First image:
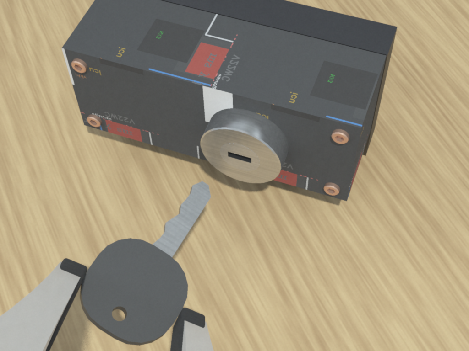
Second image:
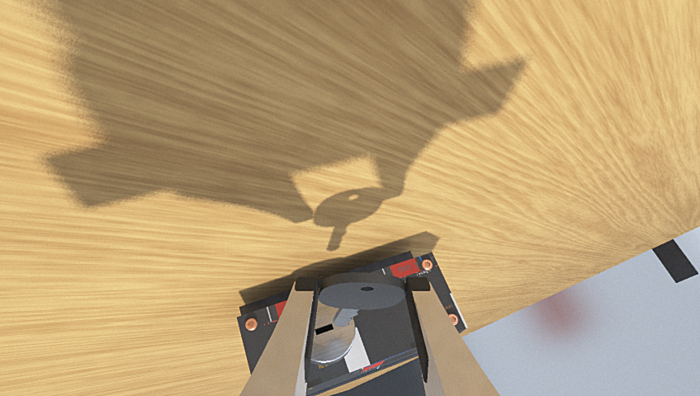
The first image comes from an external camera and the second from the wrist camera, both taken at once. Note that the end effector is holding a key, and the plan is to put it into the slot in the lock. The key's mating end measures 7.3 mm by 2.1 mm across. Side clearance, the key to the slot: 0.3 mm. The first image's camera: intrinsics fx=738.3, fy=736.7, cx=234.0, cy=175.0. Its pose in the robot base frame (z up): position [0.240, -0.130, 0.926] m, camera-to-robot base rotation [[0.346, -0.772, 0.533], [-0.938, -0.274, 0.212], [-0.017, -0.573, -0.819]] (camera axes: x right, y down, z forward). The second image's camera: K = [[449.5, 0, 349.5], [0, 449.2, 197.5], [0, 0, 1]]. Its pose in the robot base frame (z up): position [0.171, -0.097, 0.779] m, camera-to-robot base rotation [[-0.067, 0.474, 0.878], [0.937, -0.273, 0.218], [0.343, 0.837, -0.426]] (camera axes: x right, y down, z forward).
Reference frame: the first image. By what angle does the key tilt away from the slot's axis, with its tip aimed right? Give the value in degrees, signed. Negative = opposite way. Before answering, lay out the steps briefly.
Tip at [204, 184]
50 mm back along its center line: [114, 321]
If it were straight, that would be at [135, 331]
The difference has a component of 23.1 px left
At about 3.77 px/mm, that's 23.1 / 3.77 = 6.1 mm
Its back end leans asin(6.1 / 50) = 7° that way, so its tip points right
Final answer: +7
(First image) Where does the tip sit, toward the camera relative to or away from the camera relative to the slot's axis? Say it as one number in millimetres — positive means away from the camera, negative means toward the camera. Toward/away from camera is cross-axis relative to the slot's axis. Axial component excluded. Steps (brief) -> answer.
The first image: tip at [204, 184], slot at [239, 157]
The second image: tip at [340, 323], slot at [324, 329]
Let g be the gap along the axis, d the offset away from the first image's camera, and s the offset to the right in the first image
s ≈ -6.3 mm
In the first image it looks 11.8 mm out along the axis: 0.83 g + 0.55 d + 0.01 s = 11.8
In the second image it looks 2.5 mm out along the axis: 0.21 g + 0.97 d - 0.12 s = 2.5
Solving: g = 15.3 mm, d = -1.5 mm
Final answer: -1.5
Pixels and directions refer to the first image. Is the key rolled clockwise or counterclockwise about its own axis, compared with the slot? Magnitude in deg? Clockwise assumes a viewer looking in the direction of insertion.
clockwise, 20 degrees
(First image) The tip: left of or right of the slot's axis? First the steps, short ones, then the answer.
Tip at [204, 184], slot at [239, 157]
Gap along the axis ≈ 15.3 mm
Pushed straight in, it lands at [222, 146]
Its miss has a component of 20.0 px left
Scale that way ≈ 3.2 px/mm
Offset = 20.0 / 3.2 = 6.2 mm
Final answer: left
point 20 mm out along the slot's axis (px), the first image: [216, 207]
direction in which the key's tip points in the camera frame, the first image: [0.46, -0.73, 0.51]
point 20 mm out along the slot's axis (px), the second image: [325, 318]
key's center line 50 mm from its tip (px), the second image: [368, 281]
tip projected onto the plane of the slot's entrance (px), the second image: [339, 331]
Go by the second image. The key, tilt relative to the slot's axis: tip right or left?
left
